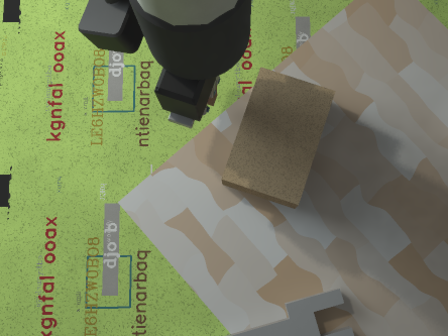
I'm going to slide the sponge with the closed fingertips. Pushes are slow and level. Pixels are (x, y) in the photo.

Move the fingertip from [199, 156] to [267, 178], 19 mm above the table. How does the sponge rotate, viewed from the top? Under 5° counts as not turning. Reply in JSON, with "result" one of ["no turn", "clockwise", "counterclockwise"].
{"result": "counterclockwise"}
